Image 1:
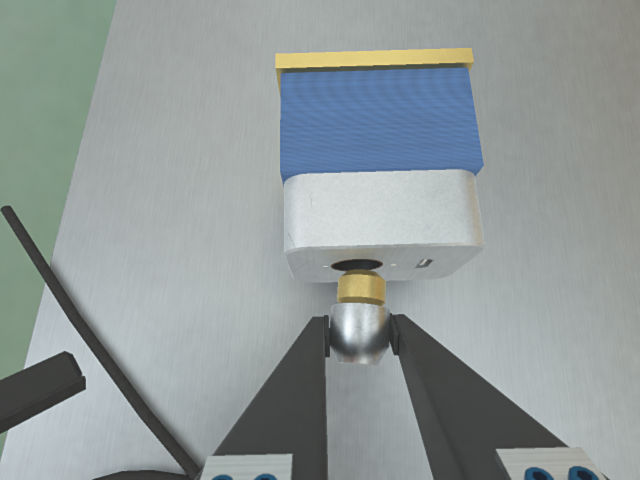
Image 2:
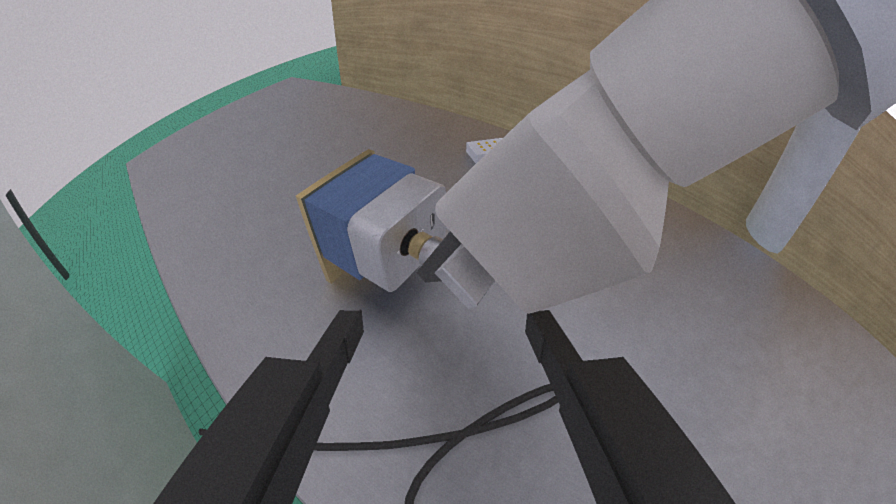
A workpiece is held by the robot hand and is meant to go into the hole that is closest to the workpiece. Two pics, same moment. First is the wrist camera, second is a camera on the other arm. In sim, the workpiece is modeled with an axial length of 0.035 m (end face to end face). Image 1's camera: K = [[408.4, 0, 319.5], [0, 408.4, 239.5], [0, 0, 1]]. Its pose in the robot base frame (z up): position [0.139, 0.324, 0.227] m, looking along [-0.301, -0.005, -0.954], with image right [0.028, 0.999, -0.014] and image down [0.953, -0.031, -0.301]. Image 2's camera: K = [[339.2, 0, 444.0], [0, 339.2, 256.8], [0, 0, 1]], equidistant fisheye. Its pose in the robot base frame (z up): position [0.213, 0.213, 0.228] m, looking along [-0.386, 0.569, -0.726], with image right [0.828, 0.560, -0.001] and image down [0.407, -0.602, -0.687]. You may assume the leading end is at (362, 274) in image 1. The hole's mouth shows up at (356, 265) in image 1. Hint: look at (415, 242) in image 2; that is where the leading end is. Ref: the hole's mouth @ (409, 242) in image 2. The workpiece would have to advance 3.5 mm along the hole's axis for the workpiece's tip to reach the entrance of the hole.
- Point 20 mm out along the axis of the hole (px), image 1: (359, 315)
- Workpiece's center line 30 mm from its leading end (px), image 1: (358, 351)
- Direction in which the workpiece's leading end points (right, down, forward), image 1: [0.08, -0.94, 0.33]
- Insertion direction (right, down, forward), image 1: [-0.02, -0.95, 0.30]
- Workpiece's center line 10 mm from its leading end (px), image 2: (426, 248)
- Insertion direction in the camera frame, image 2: [-0.83, -0.41, 0.39]
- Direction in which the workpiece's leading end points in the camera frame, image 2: [-0.76, -0.44, 0.47]
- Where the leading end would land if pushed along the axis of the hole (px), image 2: (411, 240)
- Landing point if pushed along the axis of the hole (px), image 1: (361, 265)

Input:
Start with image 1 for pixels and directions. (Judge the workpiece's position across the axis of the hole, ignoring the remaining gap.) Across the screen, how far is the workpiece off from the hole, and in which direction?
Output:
2.0 mm to the right

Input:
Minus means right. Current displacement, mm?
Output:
-2.0 mm

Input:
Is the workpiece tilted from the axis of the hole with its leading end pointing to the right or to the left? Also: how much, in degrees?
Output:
Right, 6°

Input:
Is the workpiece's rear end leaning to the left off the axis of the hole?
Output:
Yes

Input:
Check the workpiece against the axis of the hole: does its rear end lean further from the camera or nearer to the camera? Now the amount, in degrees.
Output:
Nearer, 3°

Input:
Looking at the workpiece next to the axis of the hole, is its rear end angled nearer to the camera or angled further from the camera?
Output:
Nearer

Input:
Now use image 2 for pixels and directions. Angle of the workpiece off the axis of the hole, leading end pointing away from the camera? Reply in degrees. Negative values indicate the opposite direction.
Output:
6

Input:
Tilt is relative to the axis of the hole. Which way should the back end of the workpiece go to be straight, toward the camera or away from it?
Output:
Away from the camera, by 6°.
